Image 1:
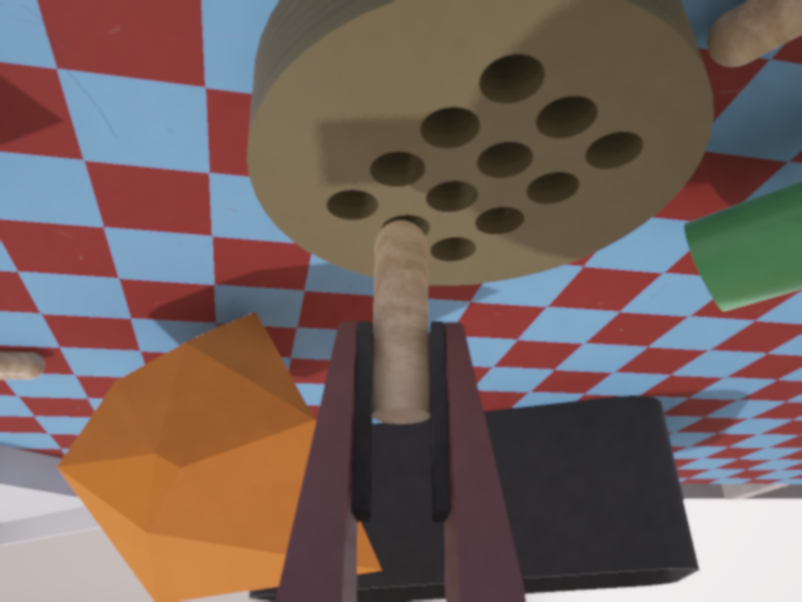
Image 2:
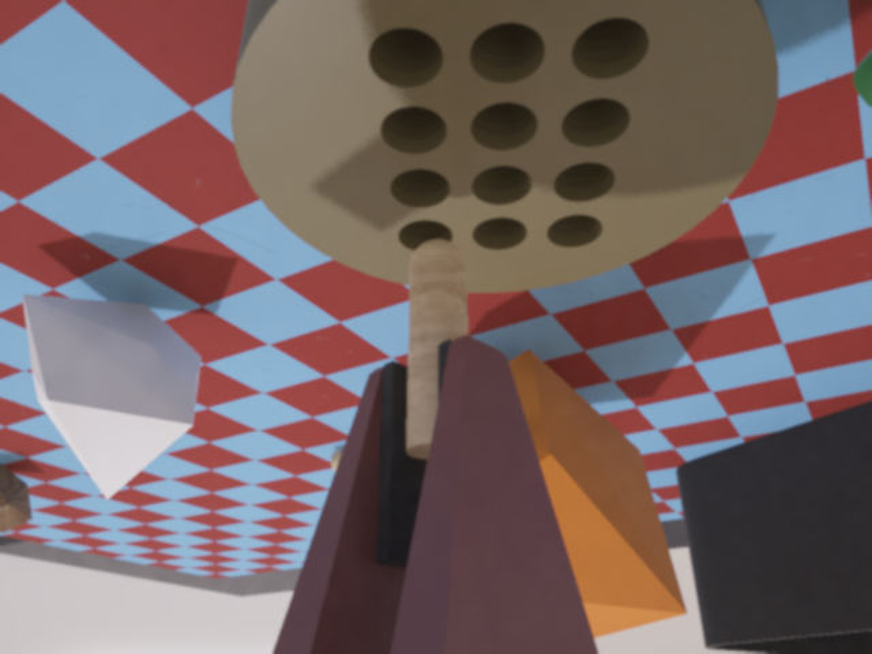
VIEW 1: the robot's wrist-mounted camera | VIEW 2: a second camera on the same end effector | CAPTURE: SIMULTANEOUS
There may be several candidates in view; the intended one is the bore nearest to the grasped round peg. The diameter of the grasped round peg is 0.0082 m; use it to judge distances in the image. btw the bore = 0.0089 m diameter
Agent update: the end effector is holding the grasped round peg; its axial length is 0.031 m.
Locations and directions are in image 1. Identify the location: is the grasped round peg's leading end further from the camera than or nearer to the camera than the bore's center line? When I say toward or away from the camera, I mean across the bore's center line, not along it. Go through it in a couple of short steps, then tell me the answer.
Image 1: tip at x=400, y=224, bore at x=397, y=169
Image 2: tip at x=438, y=243, bore at x=420, y=189
Let g be the gap along the axis, d the offset away from image 1's camera, and s the offset to the right in image 1
s ≈ 0.1 mm
In image 1 it looks 8.6 mm out along the axis: 0.78 g + 0.62 d = 8.6
In image 2 it looks 2.7 mm across the axis (right is positive): 0.72 d + 0.69 s = 2.7
Solving: g = 8.1 mm, d = 3.7 mm
So: further

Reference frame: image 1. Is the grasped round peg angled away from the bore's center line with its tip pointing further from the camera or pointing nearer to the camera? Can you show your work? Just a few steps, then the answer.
If it were straight, the grasped round peg would be seen about 56° from end-on
It's seen about 58° from end-on
Its back end leans 58 - 56 = 2° further from the camera, so its tip points nearer to the camera
So: nearer
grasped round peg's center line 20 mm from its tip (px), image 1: x=400, y=342
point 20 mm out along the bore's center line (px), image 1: x=403, y=279
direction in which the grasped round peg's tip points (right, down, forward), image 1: [0.00, -0.90, 0.43]
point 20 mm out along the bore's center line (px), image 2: x=419, y=306
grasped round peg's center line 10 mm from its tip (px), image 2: x=438, y=305
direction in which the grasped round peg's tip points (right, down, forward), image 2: [0.00, -0.90, 0.43]
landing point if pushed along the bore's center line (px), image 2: x=437, y=199
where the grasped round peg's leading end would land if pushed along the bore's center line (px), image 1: x=398, y=183

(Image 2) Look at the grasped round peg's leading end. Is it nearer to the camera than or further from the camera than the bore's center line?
further

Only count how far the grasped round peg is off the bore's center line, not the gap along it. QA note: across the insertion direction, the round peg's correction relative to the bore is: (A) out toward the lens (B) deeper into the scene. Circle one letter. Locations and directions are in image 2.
A
